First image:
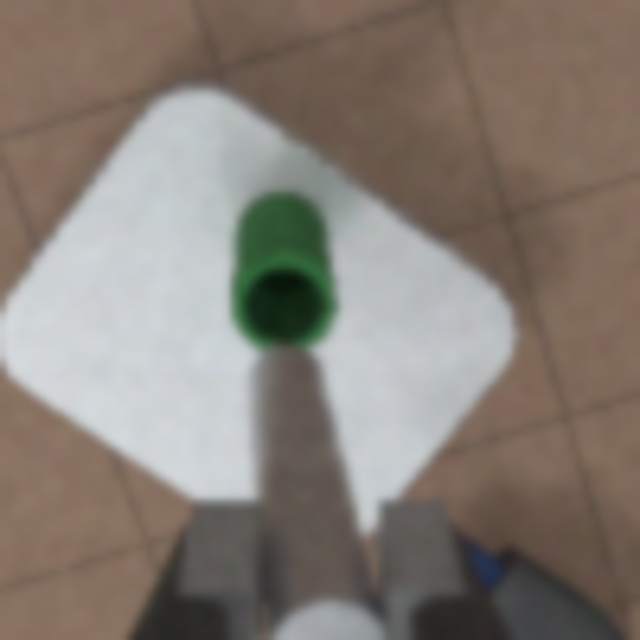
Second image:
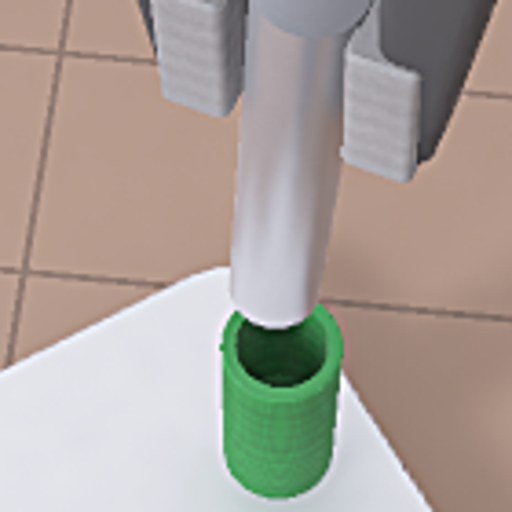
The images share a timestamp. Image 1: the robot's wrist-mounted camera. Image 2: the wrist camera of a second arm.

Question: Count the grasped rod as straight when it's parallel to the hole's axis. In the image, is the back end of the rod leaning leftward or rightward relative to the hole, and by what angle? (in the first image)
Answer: Rightward, 3°

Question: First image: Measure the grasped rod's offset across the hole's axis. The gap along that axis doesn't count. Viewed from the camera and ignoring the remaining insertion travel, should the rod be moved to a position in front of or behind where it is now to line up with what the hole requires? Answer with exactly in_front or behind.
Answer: in_front

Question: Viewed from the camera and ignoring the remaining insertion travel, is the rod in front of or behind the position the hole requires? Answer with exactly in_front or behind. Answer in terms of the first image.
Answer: behind

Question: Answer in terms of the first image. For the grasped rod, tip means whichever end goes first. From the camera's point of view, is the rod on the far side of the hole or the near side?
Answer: The far side
